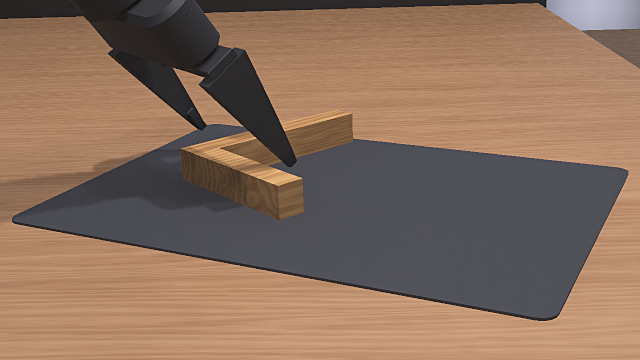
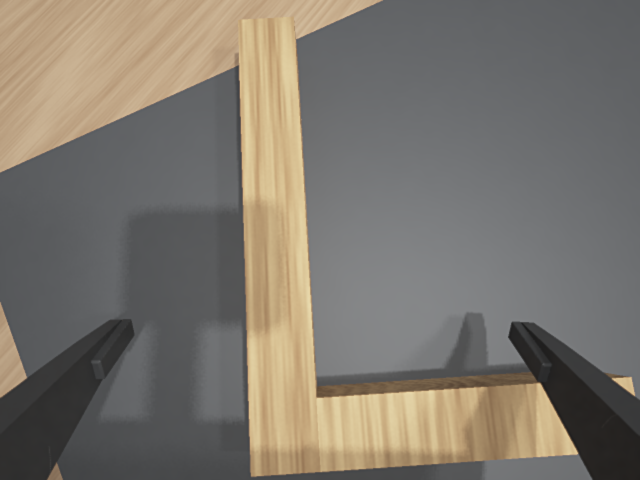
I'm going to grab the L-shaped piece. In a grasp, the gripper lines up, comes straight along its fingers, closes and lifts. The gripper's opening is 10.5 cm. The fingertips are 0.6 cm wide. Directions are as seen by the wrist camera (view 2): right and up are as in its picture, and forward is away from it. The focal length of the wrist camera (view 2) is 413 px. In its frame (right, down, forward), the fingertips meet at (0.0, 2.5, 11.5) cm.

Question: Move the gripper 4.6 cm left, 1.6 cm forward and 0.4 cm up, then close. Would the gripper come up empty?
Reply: No.

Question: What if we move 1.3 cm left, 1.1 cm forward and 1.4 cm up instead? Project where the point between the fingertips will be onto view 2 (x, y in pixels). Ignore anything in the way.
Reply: (278, 275)
